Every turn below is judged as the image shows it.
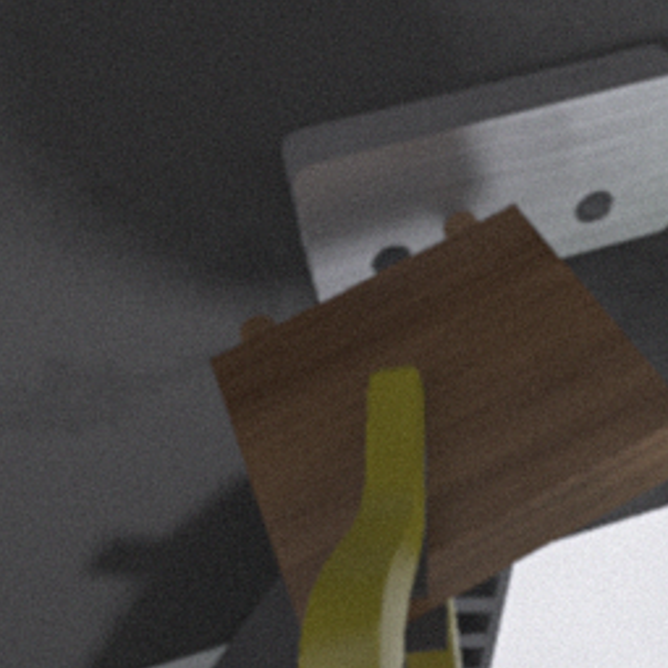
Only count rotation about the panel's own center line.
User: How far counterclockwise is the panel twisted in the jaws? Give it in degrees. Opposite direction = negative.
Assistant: +5
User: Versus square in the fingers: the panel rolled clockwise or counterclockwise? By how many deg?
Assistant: Counterclockwise, 5 degrees
